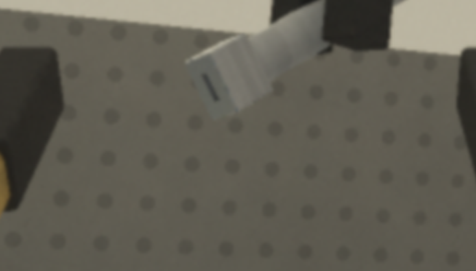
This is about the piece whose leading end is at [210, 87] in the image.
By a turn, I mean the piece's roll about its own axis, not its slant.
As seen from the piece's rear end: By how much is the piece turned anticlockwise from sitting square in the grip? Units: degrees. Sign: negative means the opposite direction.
-11
